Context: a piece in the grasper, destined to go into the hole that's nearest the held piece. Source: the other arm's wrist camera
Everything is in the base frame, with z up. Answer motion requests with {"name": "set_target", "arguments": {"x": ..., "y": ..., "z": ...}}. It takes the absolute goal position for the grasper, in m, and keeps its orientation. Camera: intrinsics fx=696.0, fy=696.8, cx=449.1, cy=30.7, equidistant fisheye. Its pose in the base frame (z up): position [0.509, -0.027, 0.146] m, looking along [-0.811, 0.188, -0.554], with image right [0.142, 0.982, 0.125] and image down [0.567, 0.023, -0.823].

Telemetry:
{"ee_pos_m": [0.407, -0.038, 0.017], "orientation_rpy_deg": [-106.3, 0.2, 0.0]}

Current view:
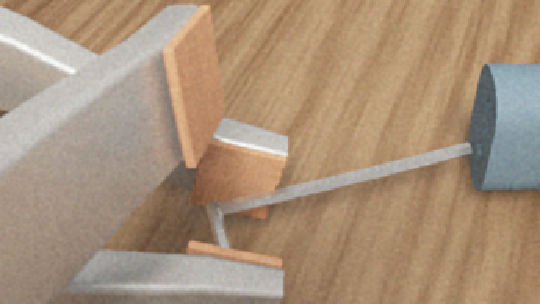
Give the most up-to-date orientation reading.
[-106.3, 0.2, 0.0]

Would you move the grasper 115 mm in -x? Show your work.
Now at [0.407, -0.038, 0.017]
Move by [-0.115, 0.000, 0.000]
x: 0.407 - 0.115 = 0.292
y: -0.038 + 0.000 = -0.038
z: 0.017 + 0.000 = 0.017
Final answer: {"name": "set_target", "arguments": {"x": 0.292, "y": -0.038, "z": 0.017}}
